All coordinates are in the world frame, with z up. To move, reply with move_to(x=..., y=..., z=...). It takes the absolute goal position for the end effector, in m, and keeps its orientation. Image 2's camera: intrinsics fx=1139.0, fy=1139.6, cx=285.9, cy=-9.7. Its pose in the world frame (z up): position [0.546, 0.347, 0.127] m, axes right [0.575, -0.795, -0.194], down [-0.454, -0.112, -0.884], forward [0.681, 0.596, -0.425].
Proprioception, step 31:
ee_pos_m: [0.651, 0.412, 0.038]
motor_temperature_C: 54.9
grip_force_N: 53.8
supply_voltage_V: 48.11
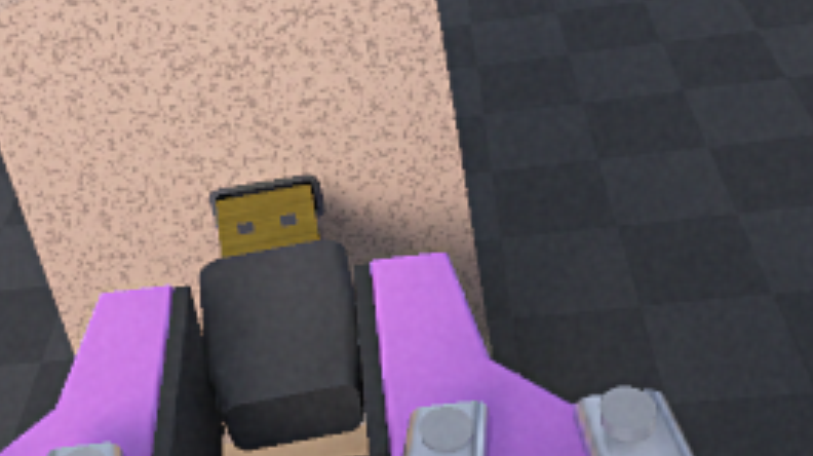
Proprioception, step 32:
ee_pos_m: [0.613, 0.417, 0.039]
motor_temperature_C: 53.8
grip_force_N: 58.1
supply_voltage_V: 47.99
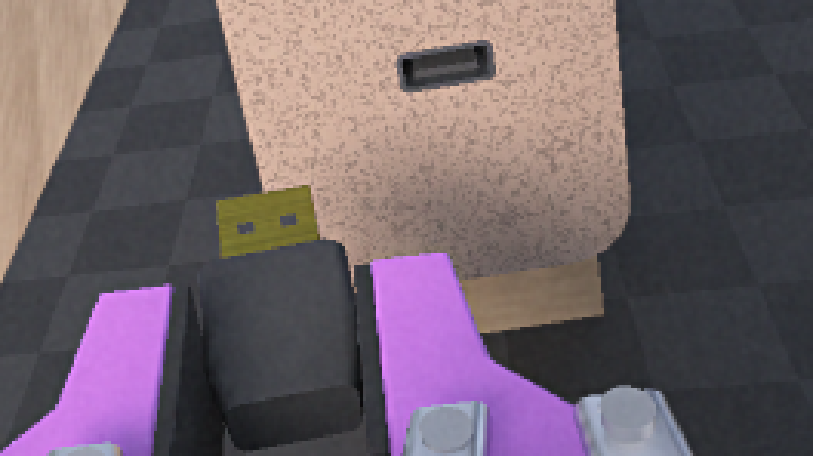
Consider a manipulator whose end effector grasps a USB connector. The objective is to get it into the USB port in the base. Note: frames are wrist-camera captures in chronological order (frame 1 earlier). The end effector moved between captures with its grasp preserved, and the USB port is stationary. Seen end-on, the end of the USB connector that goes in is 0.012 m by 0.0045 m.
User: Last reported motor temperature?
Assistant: 53.8 C
